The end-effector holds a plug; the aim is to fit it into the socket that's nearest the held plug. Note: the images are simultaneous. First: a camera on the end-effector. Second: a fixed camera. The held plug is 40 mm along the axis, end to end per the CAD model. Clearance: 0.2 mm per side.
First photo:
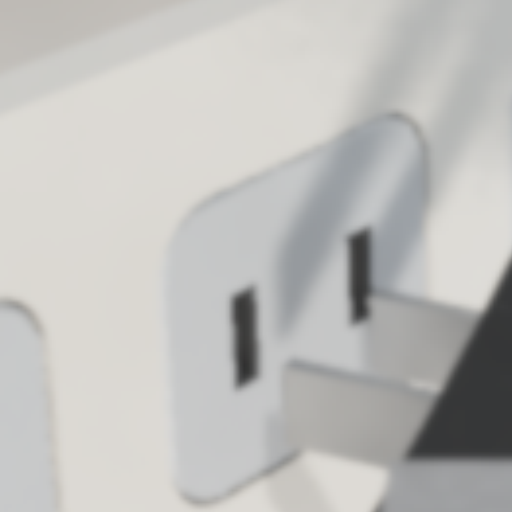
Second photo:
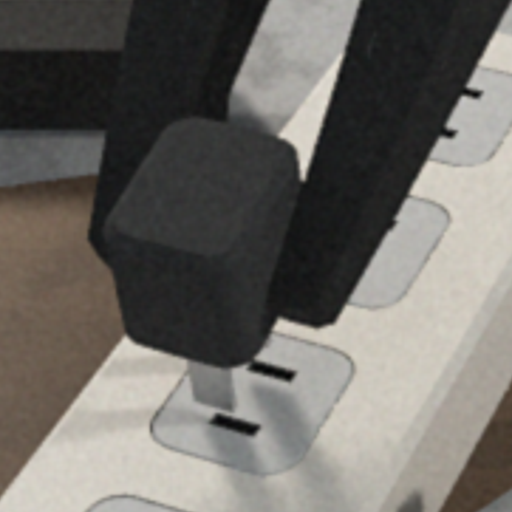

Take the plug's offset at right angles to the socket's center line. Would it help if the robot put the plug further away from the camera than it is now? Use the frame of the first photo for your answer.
No
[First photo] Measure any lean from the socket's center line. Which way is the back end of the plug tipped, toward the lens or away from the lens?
Away from the lens
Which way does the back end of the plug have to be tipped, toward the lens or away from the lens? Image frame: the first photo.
Toward the lens
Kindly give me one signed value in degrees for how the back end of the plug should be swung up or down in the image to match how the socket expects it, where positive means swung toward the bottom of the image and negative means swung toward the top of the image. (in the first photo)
+5°
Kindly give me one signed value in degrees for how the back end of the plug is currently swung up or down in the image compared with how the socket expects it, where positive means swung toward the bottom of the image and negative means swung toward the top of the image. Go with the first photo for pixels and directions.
-5°
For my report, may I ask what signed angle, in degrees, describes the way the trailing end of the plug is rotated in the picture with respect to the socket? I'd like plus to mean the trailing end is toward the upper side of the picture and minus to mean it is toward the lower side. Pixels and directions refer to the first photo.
+5°
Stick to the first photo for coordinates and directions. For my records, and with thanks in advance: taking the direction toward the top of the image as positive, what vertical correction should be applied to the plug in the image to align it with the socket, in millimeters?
+3.4 mm
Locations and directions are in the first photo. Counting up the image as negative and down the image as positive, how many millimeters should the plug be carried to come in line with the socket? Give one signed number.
-3.4 mm
